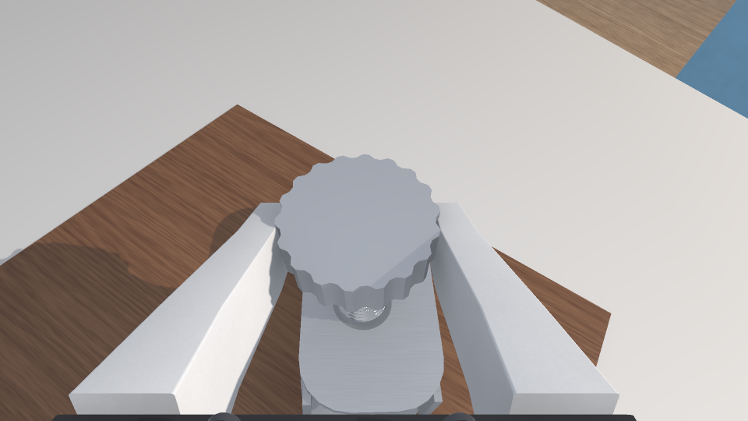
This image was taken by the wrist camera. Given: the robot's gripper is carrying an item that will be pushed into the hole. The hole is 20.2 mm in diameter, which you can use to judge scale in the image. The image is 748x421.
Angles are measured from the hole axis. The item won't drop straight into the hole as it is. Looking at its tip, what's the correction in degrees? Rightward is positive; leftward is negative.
-6°
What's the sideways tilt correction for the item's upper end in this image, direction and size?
Right, 6°
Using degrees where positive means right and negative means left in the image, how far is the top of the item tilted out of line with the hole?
-6°
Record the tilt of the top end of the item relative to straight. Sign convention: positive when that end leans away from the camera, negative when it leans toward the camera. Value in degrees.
-3°
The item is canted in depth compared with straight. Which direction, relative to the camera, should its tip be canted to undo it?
Toward the camera
